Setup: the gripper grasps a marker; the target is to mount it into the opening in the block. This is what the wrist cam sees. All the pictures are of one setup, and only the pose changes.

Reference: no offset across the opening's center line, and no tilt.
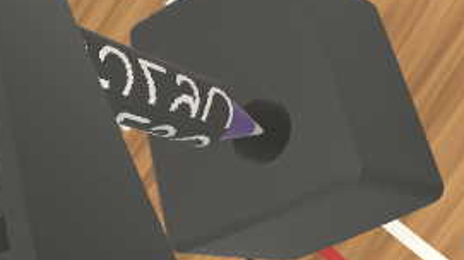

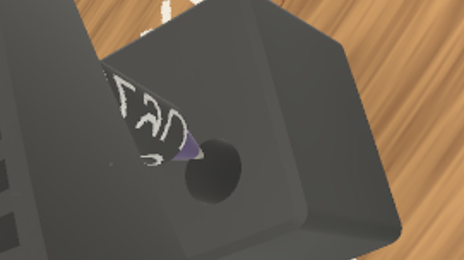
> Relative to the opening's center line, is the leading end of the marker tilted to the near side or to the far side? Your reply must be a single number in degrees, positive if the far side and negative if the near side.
10

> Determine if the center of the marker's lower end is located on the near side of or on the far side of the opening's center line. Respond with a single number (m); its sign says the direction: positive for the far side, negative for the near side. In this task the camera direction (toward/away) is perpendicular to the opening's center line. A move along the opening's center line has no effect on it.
0.0035
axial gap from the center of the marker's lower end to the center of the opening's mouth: 0.0003 m

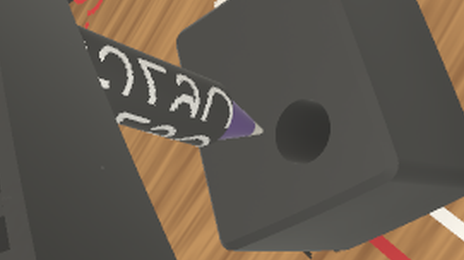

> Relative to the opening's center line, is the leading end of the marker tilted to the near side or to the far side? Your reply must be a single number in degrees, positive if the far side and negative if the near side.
5

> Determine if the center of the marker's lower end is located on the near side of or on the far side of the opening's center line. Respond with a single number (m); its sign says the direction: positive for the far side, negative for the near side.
0.0024
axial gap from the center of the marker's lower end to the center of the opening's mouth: 0.0095 m
